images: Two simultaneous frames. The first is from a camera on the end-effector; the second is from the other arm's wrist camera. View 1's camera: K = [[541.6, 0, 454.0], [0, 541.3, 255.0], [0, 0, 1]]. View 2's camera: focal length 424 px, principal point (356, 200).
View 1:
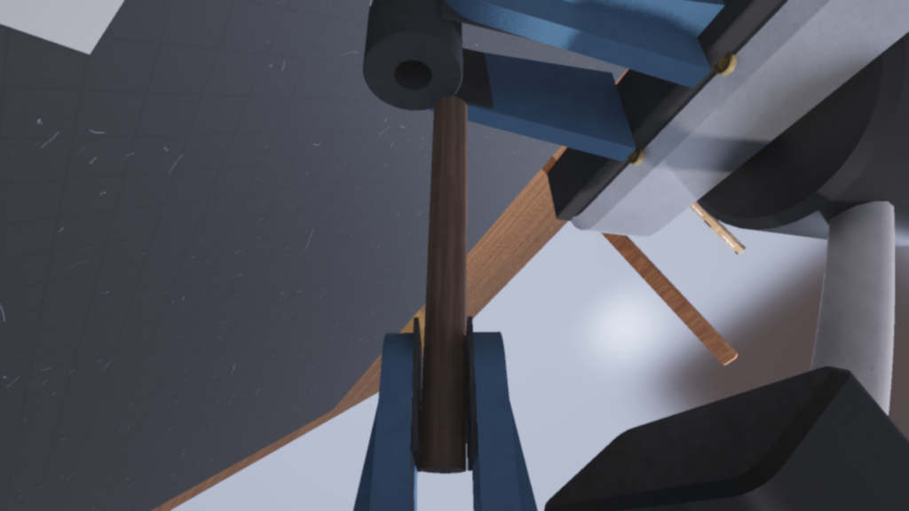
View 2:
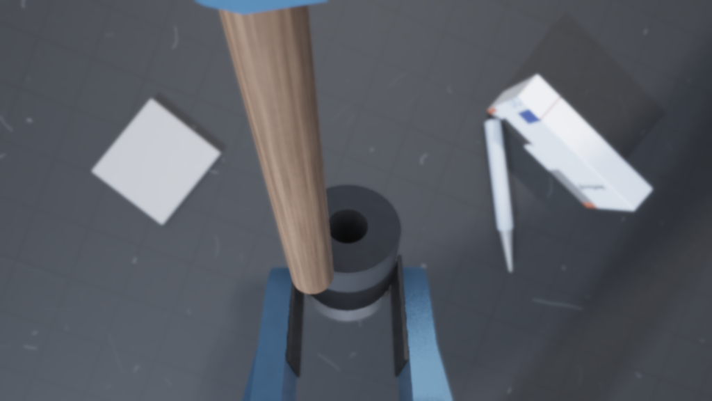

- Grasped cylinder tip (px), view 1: (450, 108)
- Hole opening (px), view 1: (413, 75)
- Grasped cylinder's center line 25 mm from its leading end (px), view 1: (448, 200)
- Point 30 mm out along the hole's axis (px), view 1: (408, 191)
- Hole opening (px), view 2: (347, 225)
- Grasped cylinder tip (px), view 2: (312, 274)
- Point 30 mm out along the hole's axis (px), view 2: (347, 107)
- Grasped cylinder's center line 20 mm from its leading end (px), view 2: (301, 208)
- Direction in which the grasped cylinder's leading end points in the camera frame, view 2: [0.00, 0.60, 0.80]
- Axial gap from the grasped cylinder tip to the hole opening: 0.2 mm
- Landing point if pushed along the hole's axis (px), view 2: (313, 275)
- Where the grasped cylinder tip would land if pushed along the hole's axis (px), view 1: (450, 107)
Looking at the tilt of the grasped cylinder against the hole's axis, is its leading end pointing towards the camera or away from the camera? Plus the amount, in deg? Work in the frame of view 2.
1° towards
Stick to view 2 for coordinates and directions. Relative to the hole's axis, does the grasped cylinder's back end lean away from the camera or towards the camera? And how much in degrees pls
1° away
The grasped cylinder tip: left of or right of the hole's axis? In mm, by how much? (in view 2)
7.0 mm left
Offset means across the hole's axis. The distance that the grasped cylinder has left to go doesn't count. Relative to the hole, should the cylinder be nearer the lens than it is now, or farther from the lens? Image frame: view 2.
Farther
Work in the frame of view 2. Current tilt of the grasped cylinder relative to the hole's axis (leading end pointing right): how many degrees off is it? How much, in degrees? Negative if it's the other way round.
1
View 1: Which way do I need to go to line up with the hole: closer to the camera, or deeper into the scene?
Closer to the camera.
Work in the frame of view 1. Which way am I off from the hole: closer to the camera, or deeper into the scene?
Deeper into the scene.
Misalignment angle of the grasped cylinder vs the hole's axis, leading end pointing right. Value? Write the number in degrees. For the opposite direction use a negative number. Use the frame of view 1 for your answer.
1
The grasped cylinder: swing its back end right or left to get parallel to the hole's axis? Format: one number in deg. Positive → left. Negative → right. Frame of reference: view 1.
-1
